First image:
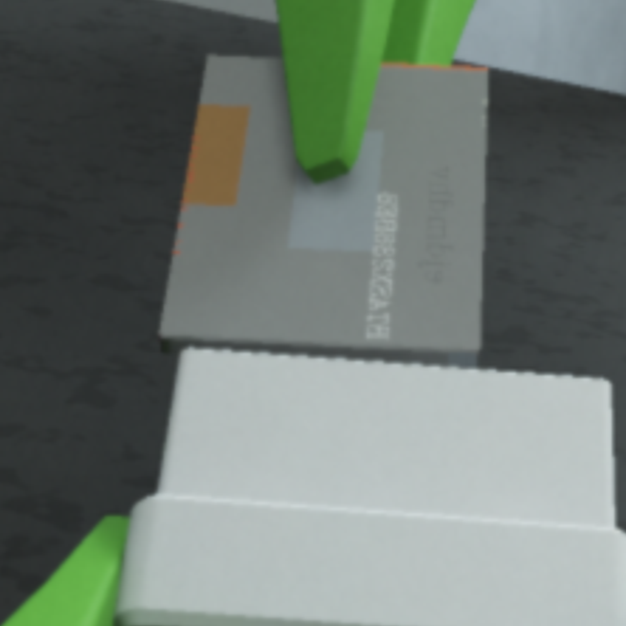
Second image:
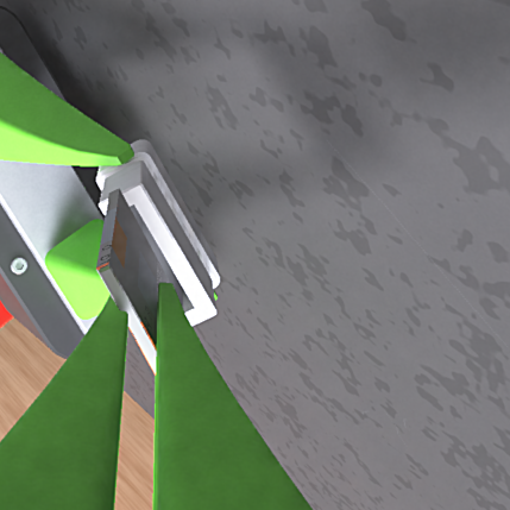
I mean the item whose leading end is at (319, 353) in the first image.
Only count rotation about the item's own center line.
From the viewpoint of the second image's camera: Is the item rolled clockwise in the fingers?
No
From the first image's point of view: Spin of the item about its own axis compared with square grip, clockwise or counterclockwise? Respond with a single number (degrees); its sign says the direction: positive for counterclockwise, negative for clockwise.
-30
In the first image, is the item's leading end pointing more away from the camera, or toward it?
Toward
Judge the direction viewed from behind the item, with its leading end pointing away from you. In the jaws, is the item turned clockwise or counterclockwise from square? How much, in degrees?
Counterclockwise, 30°
